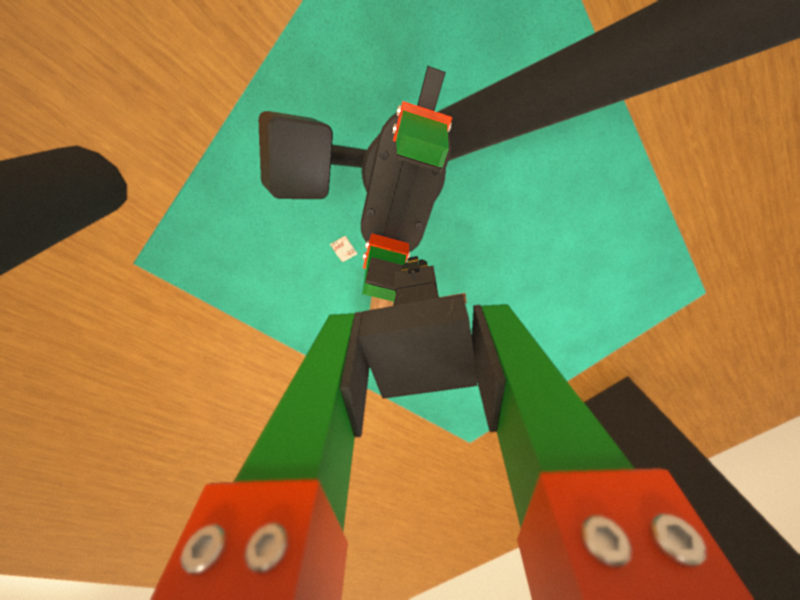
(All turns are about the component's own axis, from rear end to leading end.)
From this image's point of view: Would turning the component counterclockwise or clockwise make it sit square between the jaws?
clockwise
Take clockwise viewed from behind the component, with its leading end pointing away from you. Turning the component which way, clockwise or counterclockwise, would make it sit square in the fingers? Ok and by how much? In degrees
clockwise, 8 degrees
